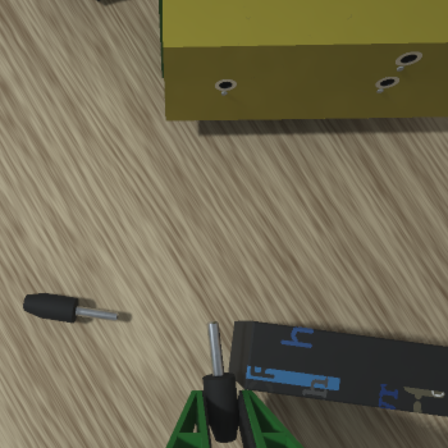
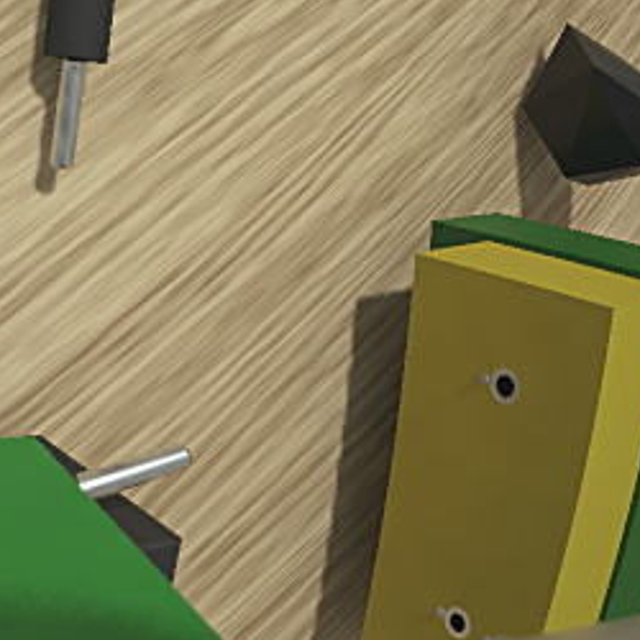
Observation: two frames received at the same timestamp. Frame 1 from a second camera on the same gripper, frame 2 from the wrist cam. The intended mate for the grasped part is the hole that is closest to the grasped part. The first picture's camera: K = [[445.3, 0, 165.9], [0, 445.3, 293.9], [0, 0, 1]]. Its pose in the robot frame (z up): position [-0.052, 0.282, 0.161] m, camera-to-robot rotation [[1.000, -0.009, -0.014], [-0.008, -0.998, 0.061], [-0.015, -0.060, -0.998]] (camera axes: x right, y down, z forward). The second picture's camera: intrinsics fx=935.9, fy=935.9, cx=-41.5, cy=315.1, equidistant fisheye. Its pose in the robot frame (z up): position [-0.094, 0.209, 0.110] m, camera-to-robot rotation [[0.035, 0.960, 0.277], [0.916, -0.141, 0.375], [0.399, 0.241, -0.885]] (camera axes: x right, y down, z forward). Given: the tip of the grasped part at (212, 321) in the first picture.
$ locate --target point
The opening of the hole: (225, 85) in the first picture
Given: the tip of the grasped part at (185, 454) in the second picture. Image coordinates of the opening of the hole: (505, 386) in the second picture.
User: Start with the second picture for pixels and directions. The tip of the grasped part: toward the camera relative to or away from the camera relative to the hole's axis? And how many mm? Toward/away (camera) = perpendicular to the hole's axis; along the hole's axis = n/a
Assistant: Toward, 3.1 mm
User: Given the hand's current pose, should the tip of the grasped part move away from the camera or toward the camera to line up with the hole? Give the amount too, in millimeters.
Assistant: Away, 3.1 mm
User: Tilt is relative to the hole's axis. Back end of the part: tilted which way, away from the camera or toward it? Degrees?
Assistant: Away from the camera, 7°
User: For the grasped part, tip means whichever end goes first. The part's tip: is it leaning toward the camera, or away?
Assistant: toward
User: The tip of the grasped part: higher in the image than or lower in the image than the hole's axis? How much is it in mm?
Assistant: Higher, 4.7 mm
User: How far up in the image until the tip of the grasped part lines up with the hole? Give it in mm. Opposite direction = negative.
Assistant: -4.7
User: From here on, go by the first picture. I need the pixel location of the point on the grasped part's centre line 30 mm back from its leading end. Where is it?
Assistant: (222, 412)
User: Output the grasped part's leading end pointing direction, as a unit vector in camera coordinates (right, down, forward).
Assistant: [-0.12, -0.99, -0.02]
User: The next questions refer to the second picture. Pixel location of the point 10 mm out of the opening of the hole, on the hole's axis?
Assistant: (475, 396)
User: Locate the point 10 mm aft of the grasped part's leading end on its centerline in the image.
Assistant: (122, 475)
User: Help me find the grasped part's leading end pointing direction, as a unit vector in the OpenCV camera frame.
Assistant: [0.94, -0.22, 0.27]
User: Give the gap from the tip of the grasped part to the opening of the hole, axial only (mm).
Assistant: 79.1 mm
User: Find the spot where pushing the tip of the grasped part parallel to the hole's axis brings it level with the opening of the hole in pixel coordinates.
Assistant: (510, 358)
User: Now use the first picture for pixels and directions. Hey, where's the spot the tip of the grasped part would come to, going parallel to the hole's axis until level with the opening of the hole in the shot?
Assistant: (208, 84)
